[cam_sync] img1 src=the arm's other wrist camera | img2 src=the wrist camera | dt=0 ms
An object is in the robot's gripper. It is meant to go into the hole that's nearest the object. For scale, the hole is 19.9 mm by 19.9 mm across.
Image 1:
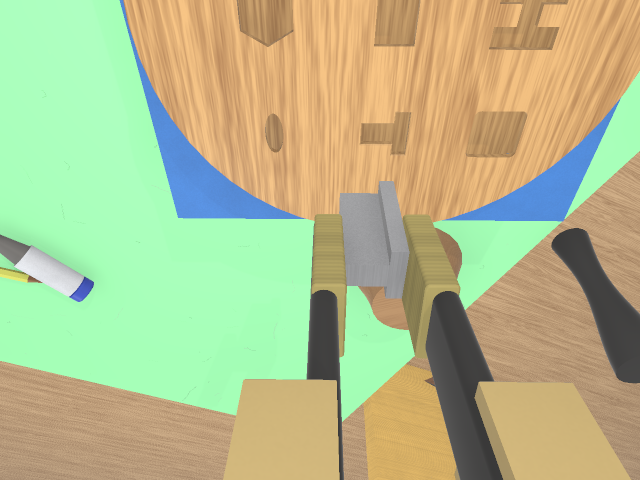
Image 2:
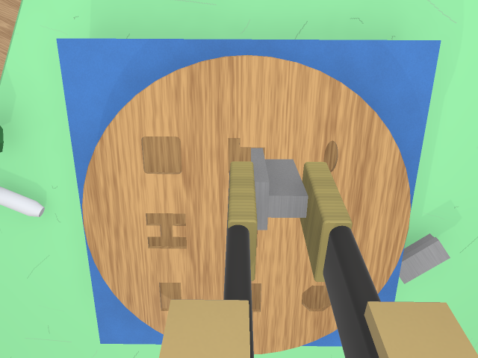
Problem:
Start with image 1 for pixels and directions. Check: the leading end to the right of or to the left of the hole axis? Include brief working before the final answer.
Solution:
Leading end at (365, 203), hole at (384, 134)
Gap along the axis ≈ 40.9 mm
Pushed straight in, it lands at (359, 146)
Its miss has a component of 27.0 px to the left
Scale that way ≈ 2.34 px/mm
Offset = 27.0 / 2.34 = 11.5 mm
=> left
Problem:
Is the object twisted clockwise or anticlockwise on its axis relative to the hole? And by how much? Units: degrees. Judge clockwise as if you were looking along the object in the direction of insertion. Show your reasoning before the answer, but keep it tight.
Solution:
Across its leading end, its midline runs from (339, 202) to (390, 203)
Matched to the hole, that would run from (339, 202) to (390, 203)
So it's rolled about 0°
=> 0 deg
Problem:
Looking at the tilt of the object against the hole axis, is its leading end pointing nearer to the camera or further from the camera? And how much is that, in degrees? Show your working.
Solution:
Leading end at (365, 203)
30 mm back along its center line: (371, 256)
If it were straight, that would be at (371, 260)
The difference has a component of 3.7 px nearer to the camera
At about 2.26 px/mm, that's 3.7 / 2.26 = 1.6 mm
Its back end leans asin(1.6 / 30) = 3° that way, so its leading end points further from the camera
=> 3 deg further
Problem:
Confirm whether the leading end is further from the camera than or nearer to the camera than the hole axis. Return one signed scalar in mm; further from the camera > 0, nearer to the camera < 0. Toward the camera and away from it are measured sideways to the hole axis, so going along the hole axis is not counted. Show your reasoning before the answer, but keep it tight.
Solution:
Image 1: leading end at (365, 203), hole at (384, 134)
Image 2: leading end at (271, 168), hole at (246, 156)
Let g be the gap along the axis, d the offset away from image 1's camera, and s the offset to the right in image 1
s ≈ -11.5 mm
In image 1 it looks 22.5 mm out along the axis: 0.49 g + 0.87 d + 0.05 s = 22.5
In image 2 it looks 6.2 mm out along the axis: 0.27 g - 0.96 d + 0.12 s = 6.2
Solving: g = 40.8 mm, d = 3.6 mm
=> 3.6
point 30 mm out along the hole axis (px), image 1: (392, 173)
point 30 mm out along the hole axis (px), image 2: (247, 172)
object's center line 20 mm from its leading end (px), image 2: (275, 185)
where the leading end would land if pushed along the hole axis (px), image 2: (265, 146)
